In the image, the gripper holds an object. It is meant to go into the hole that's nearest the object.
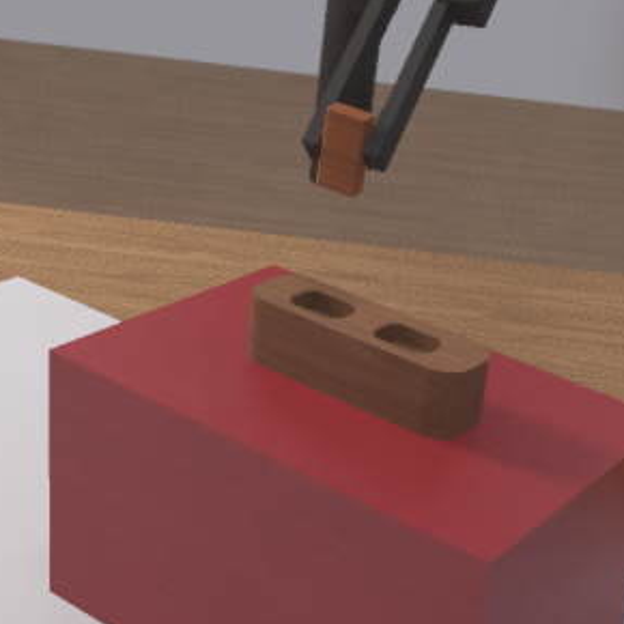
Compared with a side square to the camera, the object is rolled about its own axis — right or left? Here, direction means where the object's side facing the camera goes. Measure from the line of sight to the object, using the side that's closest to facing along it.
Left

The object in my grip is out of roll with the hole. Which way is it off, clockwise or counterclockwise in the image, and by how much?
Counterclockwise, by 10°.

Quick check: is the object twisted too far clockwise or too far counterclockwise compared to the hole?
counterclockwise

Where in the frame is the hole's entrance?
(324, 303)

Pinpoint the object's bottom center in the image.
(338, 188)

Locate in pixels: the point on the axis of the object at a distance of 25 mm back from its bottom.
(350, 117)

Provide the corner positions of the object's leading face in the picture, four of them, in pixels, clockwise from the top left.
(314, 184), (325, 178), (363, 191), (352, 198)

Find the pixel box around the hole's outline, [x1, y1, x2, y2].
[291, 290, 357, 317]

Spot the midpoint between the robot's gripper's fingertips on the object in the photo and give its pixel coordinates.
(342, 158)

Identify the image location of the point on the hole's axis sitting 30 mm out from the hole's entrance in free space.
(331, 222)

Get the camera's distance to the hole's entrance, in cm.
46.4 cm

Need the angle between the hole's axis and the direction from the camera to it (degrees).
66°

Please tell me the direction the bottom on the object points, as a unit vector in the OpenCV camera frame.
[-0.17, 0.85, 0.50]

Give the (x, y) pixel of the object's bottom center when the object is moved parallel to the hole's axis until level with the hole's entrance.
(327, 303)

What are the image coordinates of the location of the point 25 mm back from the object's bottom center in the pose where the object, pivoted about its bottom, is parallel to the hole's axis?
(345, 115)

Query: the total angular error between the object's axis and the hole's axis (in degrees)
5°
